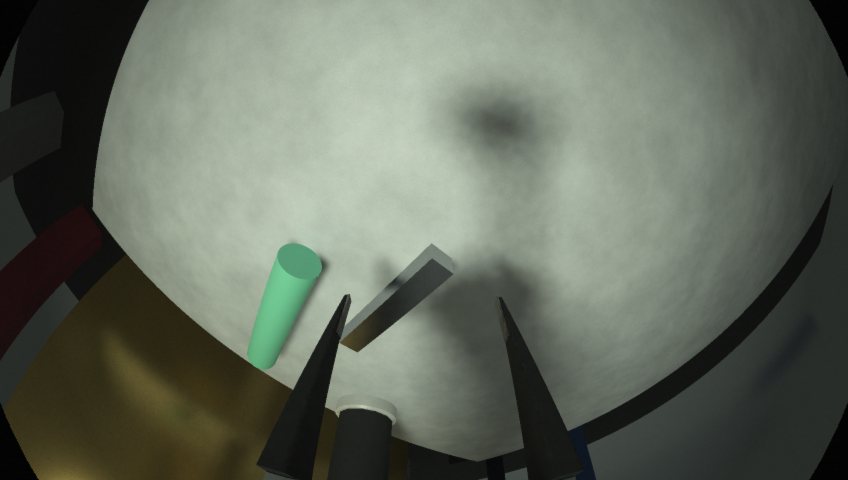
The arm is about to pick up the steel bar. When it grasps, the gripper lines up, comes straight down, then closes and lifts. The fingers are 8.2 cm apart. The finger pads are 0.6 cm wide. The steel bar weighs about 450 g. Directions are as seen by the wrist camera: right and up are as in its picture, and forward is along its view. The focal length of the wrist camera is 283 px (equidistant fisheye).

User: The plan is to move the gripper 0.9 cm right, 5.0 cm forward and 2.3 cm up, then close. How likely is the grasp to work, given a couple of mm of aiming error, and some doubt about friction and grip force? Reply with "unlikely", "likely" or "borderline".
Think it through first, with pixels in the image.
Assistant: Open fingertips: (379, 252) and (490, 254)
Their height above the table: 1.4 cm
Way in: clear.
The fingers overlap it by 0.6 cm from their tips.
They only catch its edge, so the first finger pushes it aside.
Answer: unlikely

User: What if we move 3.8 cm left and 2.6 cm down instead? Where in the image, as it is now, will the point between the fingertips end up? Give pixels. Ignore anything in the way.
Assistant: (357, 341)

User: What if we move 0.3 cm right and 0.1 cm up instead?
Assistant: (427, 298)

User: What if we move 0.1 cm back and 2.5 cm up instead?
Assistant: (423, 255)

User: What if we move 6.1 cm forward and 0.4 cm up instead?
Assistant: (423, 278)
